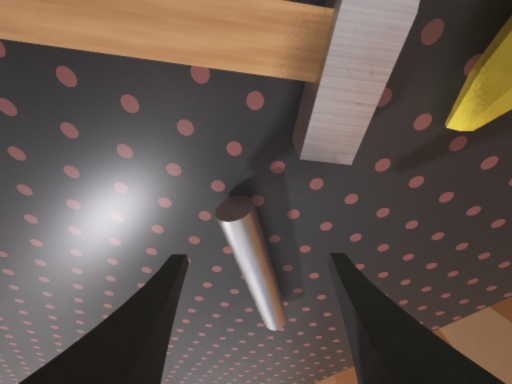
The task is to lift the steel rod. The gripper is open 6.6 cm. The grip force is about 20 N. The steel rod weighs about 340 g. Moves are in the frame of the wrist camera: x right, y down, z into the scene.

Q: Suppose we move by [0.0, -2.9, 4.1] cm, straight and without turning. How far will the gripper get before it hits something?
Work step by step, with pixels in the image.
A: Path of the gripper's tip: [257, 257] to [257, 195]
Height above the table: 3.3 cm to -1.7 cm
After 3.4 cm, a finger hits the table at [321, 206].
Answer: About 3.4 cm

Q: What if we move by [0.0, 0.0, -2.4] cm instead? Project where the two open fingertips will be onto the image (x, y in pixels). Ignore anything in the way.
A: [165, 280] and [352, 278]

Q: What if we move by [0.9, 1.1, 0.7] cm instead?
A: [210, 274] and [341, 273]
